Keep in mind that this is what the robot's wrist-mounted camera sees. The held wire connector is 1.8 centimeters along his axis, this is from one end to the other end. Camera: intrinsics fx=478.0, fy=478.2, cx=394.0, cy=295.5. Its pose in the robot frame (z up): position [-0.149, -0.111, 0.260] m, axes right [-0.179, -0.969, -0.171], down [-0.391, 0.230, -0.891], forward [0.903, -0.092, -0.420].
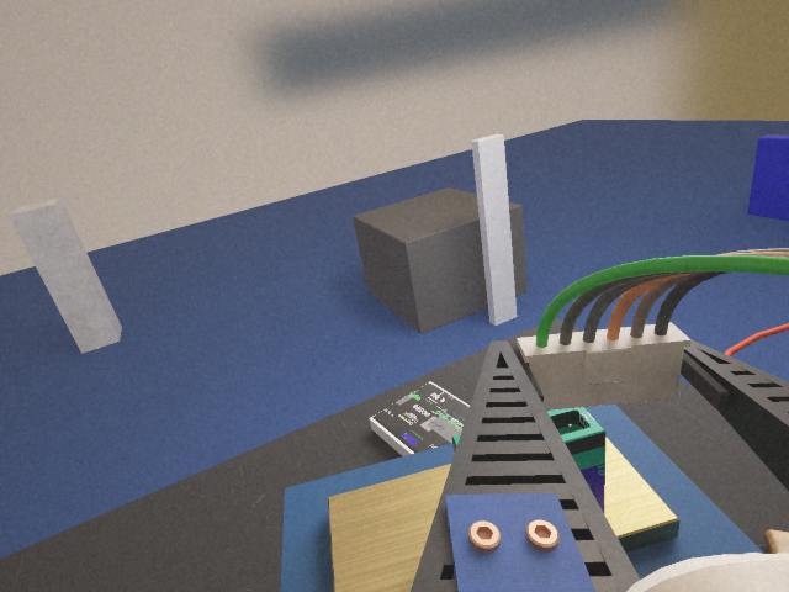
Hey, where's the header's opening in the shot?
[526, 433]
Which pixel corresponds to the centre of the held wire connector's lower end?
[595, 396]
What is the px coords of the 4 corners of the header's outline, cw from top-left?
[462, 439], [576, 409], [591, 426], [472, 459]
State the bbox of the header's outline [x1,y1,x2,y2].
[462, 409, 591, 459]
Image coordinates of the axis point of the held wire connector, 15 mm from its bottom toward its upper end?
[599, 349]
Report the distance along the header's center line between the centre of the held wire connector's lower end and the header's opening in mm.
23.1 mm
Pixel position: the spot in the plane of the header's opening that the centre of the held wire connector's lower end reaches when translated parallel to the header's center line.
[595, 459]
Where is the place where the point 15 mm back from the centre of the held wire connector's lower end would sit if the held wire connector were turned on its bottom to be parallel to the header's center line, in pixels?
[596, 349]
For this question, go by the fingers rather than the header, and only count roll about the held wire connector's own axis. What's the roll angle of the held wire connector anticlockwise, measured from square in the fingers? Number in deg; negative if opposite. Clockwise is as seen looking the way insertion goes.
0
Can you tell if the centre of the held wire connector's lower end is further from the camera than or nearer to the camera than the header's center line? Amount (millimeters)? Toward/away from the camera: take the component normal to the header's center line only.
Nearer, 9.4 mm
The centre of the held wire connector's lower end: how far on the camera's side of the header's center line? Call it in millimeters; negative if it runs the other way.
+9.4
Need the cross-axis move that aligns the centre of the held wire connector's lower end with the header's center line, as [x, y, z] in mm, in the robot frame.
[17.1, 13.6, 0.0]
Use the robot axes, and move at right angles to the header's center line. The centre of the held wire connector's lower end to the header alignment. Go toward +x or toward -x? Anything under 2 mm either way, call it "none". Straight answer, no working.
+x
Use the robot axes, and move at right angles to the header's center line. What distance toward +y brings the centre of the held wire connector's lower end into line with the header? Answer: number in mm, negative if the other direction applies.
+13.6
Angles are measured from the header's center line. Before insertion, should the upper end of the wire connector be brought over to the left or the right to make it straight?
left
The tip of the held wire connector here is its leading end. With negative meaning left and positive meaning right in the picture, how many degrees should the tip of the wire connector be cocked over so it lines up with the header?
3°
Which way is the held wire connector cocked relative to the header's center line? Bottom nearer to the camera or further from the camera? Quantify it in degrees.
Nearer, 1 degree
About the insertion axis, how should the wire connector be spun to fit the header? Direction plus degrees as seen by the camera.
CCW 10°
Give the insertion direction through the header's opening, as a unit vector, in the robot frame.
[0.00, 0.00, -1.00]
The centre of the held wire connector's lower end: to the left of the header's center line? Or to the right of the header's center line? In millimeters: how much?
Right, 19.7 mm
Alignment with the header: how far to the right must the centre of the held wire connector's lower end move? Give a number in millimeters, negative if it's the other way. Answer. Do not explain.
-19.7
